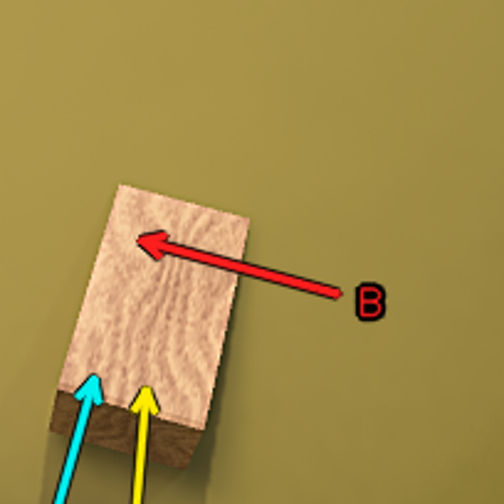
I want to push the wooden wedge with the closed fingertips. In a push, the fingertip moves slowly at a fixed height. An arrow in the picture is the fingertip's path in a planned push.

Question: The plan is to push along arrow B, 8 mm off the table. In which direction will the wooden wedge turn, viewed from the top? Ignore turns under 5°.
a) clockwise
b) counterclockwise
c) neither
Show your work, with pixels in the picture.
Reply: The push goes from (336, 293) to (142, 240).
In the picture, it goes mostly left.
The center of mass is at (146, 343). Projected to the push's height, it's at (144, 348).
The push's line passes above the center of mass.
Pushing left, above the center of mass, turns it counterclockwise.
Answer: b
